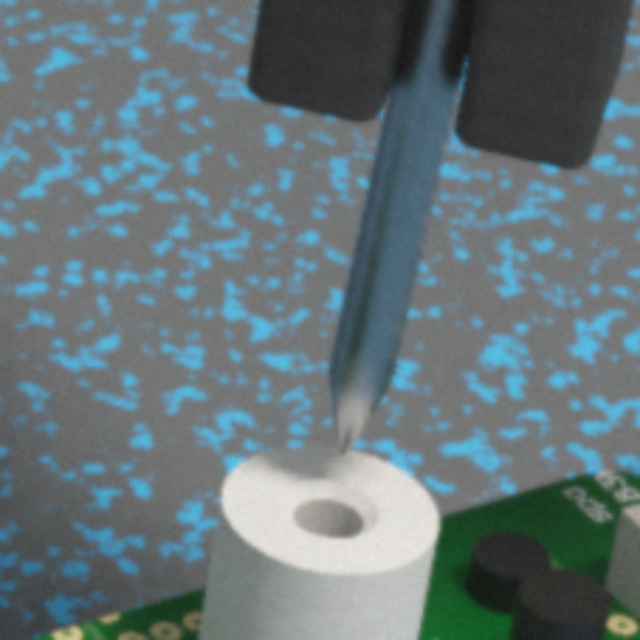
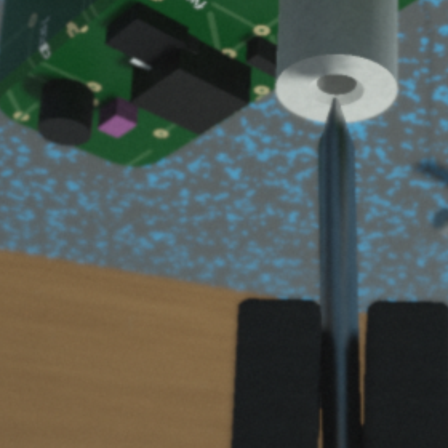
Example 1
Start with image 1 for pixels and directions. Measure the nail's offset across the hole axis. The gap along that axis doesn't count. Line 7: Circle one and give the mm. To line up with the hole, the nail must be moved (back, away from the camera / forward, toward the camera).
Forward, toward the camera, 2.1 mm

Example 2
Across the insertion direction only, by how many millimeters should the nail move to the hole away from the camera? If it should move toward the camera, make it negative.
-2.1 mm

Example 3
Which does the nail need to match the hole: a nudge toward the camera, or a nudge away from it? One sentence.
It needs a nudge toward the camera.

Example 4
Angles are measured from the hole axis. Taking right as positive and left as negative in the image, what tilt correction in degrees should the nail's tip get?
2°

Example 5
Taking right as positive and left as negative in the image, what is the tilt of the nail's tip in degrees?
-2°

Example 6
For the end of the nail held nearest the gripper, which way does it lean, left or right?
right
